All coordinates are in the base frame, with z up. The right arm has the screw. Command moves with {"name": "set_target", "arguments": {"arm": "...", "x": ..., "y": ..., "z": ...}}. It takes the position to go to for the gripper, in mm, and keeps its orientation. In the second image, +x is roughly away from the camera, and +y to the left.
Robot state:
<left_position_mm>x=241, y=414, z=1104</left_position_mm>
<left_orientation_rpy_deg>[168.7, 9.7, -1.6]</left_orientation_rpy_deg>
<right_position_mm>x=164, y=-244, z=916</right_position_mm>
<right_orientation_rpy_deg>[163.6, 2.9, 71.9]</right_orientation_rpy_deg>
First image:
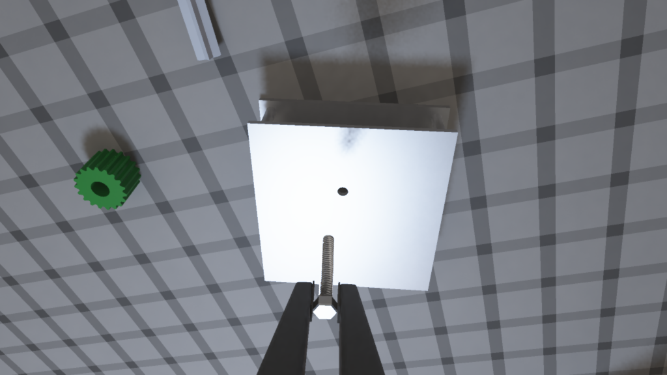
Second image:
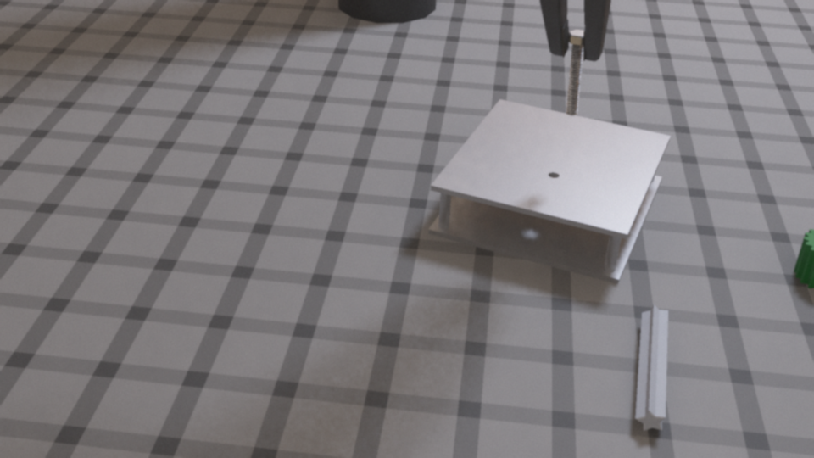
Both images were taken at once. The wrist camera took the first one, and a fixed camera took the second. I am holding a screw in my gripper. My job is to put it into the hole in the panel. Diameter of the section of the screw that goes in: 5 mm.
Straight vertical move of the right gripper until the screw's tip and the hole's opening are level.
{"name": "set_target", "arguments": {"arm": "right", "x": 164, "y": -244, "z": 884}}
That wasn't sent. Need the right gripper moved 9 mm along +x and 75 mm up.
{"name": "set_target", "arguments": {"arm": "right", "x": 173, "y": -244, "z": 991}}
